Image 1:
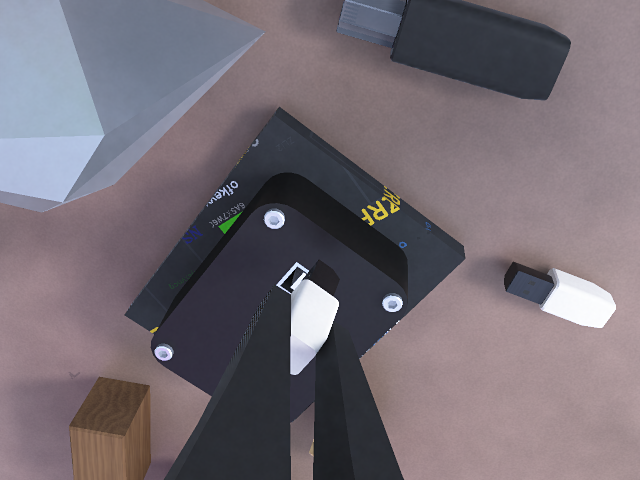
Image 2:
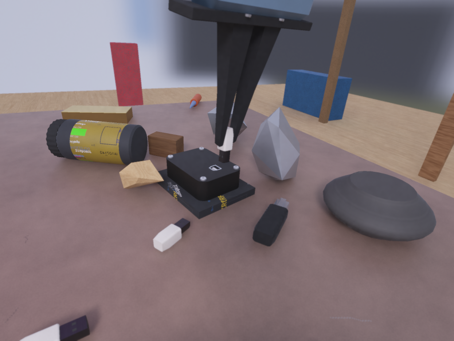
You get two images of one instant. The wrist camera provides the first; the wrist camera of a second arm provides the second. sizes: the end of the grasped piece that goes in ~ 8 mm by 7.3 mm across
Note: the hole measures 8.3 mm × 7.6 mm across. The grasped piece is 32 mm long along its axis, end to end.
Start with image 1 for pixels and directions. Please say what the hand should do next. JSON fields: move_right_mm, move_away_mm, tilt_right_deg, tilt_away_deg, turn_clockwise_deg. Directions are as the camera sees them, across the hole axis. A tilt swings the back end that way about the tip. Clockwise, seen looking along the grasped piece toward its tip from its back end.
{"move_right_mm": -5.4, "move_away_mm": 11.4, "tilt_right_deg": 6, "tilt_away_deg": 0, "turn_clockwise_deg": 3}
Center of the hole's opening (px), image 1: (299, 283)
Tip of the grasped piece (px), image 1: (322, 277)
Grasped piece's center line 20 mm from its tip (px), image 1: (303, 322)
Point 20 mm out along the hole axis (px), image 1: (288, 326)
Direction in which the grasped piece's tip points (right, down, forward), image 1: [0.22, -0.46, 0.86]
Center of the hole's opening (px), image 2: (214, 168)
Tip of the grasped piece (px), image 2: (223, 161)
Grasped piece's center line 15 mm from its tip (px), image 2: (224, 145)
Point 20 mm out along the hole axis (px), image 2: (215, 149)
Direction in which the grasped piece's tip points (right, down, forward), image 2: [-0.09, 0.93, 0.36]
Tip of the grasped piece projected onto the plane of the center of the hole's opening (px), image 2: (222, 172)
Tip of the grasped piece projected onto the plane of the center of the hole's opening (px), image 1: (327, 253)
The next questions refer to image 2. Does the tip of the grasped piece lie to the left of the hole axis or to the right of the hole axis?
Right
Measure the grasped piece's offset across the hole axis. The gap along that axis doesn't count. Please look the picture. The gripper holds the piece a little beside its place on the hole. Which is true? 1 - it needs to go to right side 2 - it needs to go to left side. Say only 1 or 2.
2
